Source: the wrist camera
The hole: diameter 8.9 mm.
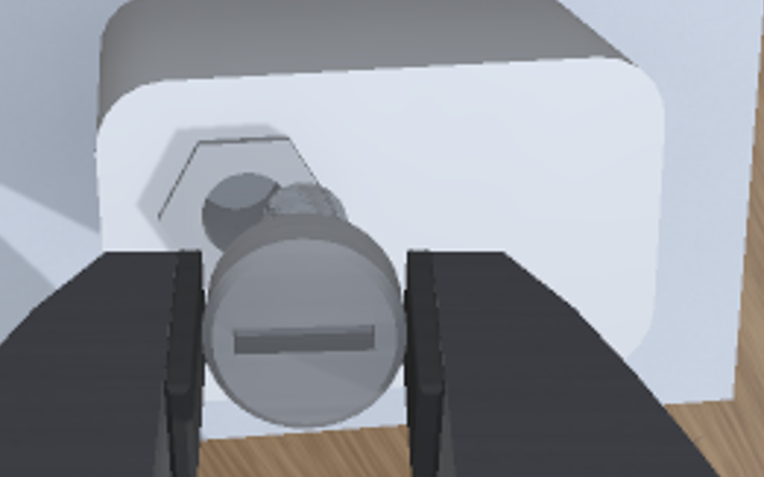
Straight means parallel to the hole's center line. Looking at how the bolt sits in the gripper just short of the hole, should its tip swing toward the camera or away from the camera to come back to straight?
Its tip should swing 4° toward the camera.
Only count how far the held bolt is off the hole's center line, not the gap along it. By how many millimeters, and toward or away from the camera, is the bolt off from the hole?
2.3 mm toward the camera.
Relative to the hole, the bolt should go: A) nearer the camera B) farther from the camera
B
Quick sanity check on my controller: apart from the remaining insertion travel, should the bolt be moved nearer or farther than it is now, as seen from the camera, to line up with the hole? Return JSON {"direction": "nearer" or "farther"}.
{"direction": "farther"}
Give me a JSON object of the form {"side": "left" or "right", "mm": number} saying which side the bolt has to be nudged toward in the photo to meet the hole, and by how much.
{"side": "left", "mm": 5.0}
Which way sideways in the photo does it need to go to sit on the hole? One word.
left
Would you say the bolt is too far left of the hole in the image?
No
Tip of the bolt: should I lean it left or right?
Left.
